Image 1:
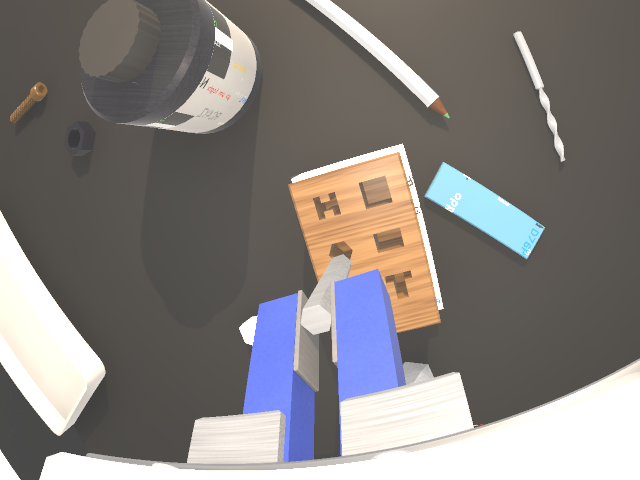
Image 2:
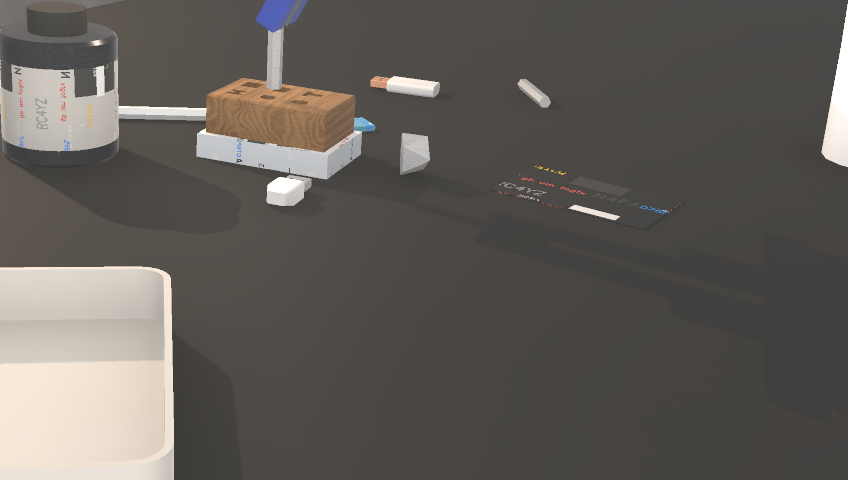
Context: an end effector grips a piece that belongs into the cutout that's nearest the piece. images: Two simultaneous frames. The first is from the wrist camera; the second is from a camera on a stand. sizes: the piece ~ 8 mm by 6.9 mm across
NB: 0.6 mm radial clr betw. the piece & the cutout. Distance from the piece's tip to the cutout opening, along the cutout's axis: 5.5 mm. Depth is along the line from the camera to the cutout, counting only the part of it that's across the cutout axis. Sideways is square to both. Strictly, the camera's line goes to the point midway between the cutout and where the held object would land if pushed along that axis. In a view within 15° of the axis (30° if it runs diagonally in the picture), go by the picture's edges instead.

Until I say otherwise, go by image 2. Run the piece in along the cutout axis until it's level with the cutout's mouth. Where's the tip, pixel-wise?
(273, 98)

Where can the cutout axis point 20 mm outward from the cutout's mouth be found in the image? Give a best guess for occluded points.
(269, 59)

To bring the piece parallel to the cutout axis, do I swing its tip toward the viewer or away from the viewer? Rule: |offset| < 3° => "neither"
neither

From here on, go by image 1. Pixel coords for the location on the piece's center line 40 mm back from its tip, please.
(321, 308)

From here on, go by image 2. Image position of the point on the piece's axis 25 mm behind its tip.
(275, 40)

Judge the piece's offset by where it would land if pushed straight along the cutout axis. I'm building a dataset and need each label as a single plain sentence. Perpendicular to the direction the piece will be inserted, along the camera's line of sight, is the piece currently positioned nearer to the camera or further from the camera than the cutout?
It is positioned nearer to the camera.

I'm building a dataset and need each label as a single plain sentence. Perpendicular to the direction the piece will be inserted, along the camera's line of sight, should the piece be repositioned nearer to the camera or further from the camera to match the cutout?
It should be repositioned further from the camera.

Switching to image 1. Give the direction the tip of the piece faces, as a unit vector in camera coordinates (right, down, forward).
[0.18, -0.20, 0.96]

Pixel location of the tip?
(341, 264)

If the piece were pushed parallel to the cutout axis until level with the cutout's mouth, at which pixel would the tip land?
(343, 260)

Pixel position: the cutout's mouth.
(340, 252)

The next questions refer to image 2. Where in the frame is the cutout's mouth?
(268, 97)

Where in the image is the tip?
(274, 87)

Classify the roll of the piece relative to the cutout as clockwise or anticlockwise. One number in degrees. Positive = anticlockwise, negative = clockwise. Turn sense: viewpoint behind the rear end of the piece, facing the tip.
4

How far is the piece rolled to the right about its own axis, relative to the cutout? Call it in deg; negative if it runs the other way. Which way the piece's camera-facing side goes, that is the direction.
4

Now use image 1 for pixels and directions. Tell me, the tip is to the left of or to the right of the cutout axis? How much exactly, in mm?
Right, 2.0 mm

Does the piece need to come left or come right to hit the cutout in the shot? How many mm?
Left, 2.0 mm
